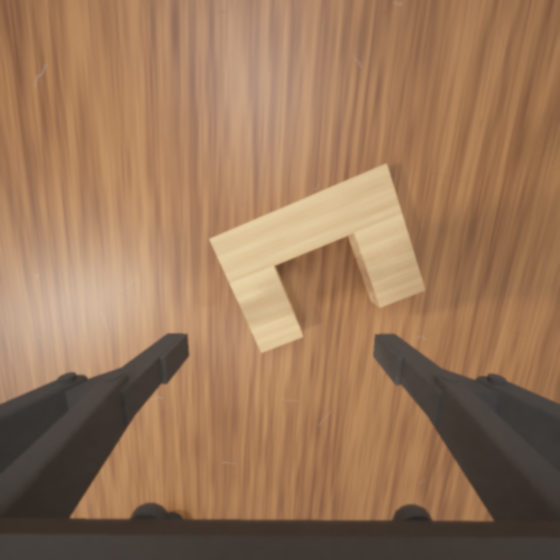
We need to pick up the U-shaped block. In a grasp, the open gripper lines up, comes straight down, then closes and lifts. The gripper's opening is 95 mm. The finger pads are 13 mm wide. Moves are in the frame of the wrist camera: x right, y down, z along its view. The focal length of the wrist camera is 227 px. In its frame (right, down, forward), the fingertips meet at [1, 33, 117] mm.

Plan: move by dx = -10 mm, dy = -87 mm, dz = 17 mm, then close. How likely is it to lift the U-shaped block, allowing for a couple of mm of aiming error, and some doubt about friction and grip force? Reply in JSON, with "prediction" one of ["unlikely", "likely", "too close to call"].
{"prediction": "unlikely"}

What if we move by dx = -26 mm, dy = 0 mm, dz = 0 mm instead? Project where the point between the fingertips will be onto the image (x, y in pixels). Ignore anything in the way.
[231, 344]

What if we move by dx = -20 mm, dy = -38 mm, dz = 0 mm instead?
[241, 272]

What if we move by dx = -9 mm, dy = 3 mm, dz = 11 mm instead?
[265, 345]

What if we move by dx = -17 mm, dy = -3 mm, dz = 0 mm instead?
[248, 339]

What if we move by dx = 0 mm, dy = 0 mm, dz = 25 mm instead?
[280, 333]

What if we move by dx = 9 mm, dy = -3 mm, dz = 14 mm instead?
[296, 332]

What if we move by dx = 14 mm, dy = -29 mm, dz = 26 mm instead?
[302, 287]
